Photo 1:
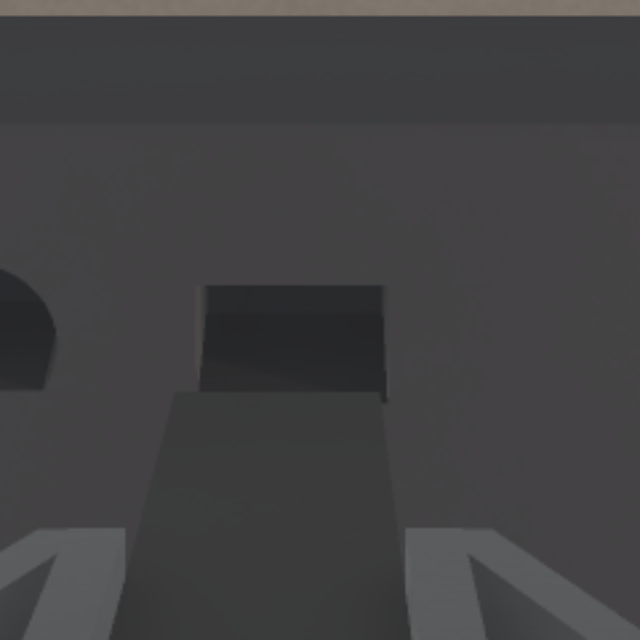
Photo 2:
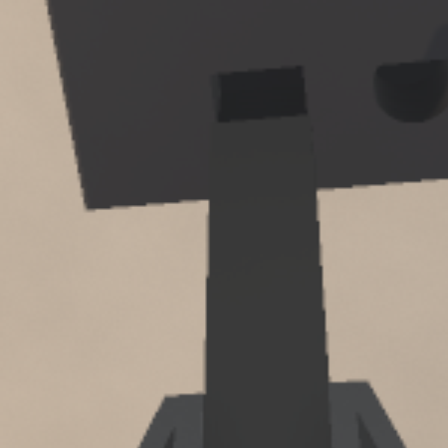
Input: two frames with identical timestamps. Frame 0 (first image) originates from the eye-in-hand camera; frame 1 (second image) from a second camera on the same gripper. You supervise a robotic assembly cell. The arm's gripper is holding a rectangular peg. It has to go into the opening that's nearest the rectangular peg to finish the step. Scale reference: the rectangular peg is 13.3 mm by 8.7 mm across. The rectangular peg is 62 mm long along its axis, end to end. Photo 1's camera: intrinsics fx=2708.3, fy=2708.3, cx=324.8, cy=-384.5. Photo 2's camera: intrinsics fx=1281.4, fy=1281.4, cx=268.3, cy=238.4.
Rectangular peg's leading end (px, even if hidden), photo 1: (277, 457)
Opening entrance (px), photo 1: (292, 344)
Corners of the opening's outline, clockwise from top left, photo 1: (195, 285), (388, 285), (387, 403), (196, 403)
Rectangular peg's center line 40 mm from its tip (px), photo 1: (267, 626)
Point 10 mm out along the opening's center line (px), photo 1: (290, 409)
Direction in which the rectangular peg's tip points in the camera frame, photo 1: [0.00, 0.10, 1.00]
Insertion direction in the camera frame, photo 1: [0.00, -0.17, 0.99]
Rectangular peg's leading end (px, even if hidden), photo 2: (263, 140)
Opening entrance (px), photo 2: (259, 98)
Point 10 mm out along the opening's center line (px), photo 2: (258, 126)
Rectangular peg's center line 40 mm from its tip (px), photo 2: (268, 365)
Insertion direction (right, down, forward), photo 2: [0.00, -0.48, 0.88]
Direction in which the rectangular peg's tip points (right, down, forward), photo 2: [-0.02, -0.69, 0.72]
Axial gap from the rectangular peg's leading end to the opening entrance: 0.016 m
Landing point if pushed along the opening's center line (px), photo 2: (264, 95)
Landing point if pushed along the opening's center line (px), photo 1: (281, 350)
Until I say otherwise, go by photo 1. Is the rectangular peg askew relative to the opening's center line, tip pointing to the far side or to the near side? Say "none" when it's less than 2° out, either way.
Far side
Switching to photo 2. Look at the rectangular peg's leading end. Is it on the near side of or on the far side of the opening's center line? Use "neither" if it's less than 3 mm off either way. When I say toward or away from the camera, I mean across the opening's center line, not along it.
neither
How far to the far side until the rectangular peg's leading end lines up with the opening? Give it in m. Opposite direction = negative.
0.001
